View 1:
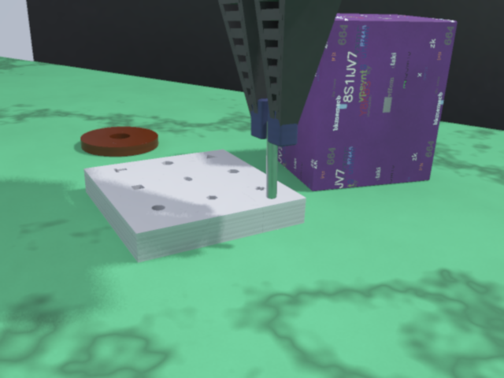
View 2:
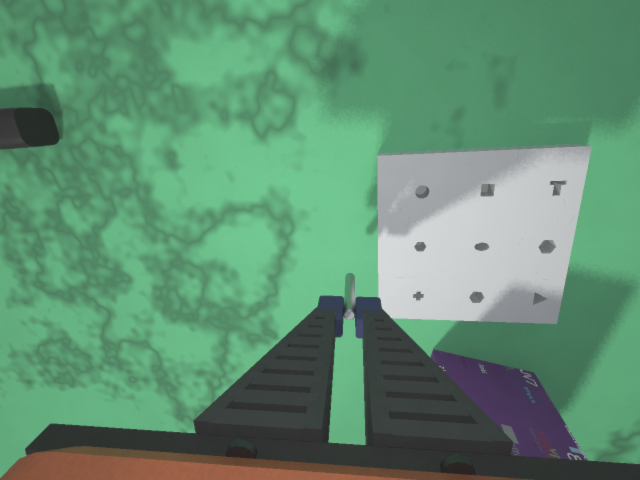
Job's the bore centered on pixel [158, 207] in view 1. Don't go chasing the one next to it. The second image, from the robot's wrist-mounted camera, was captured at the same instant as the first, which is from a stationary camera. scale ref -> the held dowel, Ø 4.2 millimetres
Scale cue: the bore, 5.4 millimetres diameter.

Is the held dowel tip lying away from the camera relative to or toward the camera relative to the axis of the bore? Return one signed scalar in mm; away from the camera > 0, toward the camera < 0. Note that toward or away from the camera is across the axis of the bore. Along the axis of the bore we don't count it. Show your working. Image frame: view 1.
View 1: tip at [271, 197], bore at [158, 207]
View 2: tip at [350, 276], bore at [422, 192]
Let g be the gap along the axis, d the offset away from view 1's camera, and s the offset to the right in view 1
s ≈ 43.5 mm
In view 1 it looks 1.9 mm out along the axis: 0.91 g + 0.4 d - 0.05 s = 1.9
In view 2 it looks 15.7 mm out along the axis: 0.24 g + 0.82 d + 0.52 s = 15.7
Solving: g = 9.4 mm, d = -11.2 mm
Answer: -11.2
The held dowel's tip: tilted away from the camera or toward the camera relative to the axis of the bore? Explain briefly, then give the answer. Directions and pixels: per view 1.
If it were straight, the held dowel would be seen about 67° from end-on
It's seen about 71° from end-on
Its rear end leans 71 - 67 = 4° away from the camera, so its tip points toward the camera
Answer: Toward
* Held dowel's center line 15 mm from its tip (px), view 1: [271, 158]
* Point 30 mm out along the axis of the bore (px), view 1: [155, 134]
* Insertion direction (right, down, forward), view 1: [-0.03, 0.93, 0.37]
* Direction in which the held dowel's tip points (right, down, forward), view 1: [0.00, 0.95, 0.31]
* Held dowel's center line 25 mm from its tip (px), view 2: [349, 308]
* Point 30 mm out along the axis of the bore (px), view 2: [433, 211]
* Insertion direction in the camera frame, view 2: [0.16, -0.33, 0.93]
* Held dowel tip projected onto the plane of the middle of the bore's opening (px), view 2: [351, 267]
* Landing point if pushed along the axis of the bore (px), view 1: [270, 219]
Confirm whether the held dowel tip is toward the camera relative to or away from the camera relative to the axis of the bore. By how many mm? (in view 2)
Away, 32.4 mm
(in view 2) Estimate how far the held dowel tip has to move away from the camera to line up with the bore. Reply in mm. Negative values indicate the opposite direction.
-32.4
